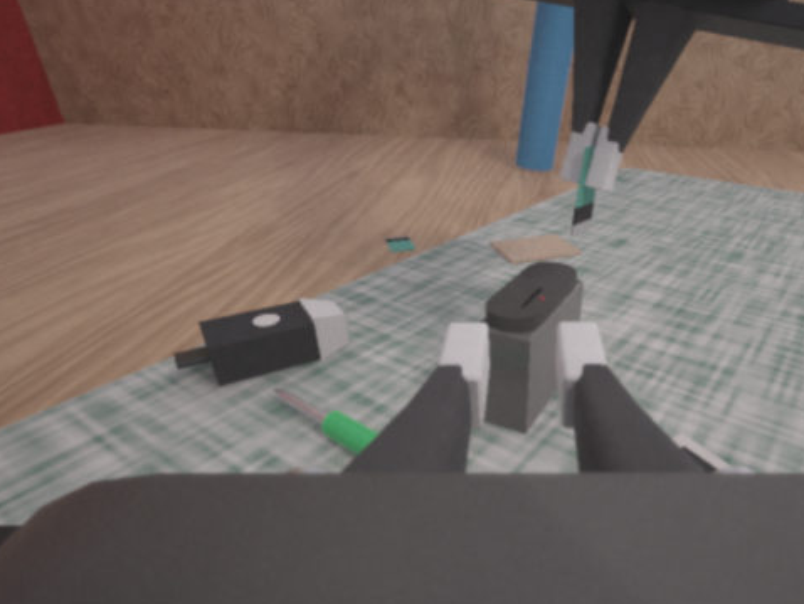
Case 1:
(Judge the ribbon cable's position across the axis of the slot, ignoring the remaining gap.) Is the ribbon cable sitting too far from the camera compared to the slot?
Yes

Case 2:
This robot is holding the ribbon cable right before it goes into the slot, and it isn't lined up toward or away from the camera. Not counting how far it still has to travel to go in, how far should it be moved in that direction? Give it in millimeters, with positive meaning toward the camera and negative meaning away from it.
+14.7 mm

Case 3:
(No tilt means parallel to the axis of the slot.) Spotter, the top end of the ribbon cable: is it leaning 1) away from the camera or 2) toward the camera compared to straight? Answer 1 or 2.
1

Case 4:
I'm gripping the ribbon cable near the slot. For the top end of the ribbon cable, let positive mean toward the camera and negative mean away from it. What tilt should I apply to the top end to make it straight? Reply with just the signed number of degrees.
5

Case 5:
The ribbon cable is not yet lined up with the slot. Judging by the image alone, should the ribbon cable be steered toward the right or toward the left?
Toward the left

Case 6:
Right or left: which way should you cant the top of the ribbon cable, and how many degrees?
Left, 5 degrees
